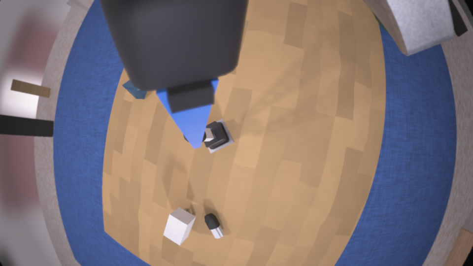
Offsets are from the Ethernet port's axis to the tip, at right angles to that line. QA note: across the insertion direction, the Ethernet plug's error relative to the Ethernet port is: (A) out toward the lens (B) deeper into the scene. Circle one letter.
A
